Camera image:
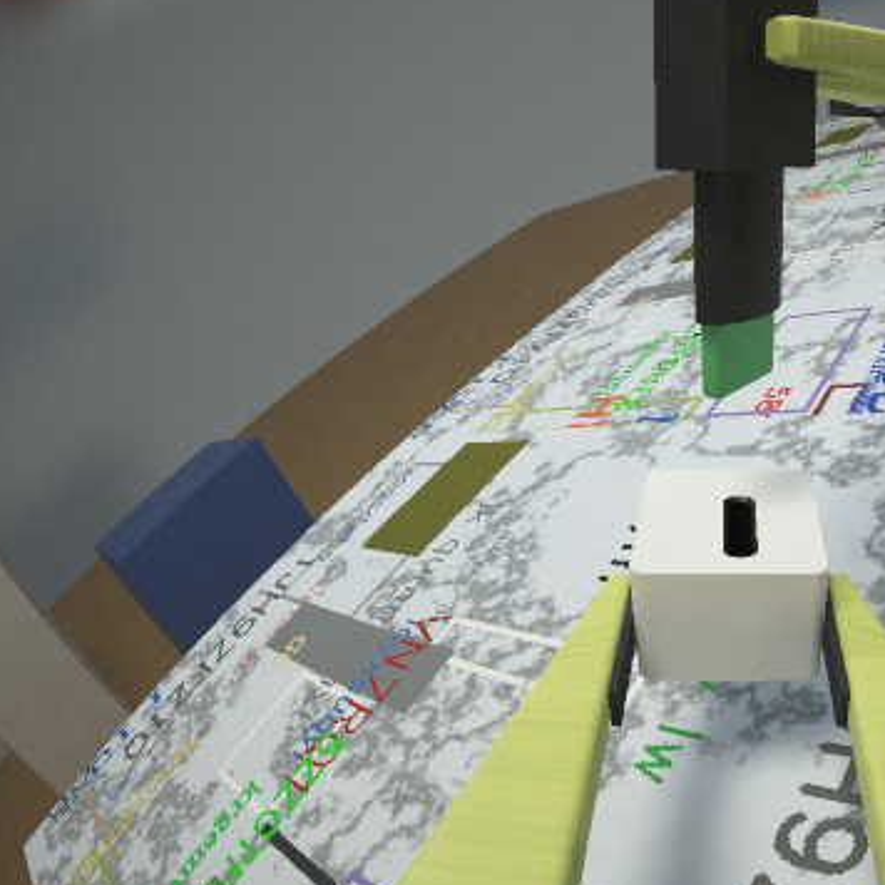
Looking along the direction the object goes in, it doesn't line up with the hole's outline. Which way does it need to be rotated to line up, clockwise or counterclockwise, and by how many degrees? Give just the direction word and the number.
counterclockwise 32

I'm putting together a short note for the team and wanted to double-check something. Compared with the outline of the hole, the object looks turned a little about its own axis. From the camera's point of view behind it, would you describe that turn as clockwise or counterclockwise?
Clockwise

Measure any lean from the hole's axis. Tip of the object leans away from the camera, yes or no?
No

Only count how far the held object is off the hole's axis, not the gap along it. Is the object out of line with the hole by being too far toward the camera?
No

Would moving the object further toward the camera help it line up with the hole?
Yes

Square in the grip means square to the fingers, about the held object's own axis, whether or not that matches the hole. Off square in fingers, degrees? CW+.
-10°

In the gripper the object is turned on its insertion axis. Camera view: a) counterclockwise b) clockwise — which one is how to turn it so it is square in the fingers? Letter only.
b

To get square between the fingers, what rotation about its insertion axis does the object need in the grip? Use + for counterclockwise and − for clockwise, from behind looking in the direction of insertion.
-10°
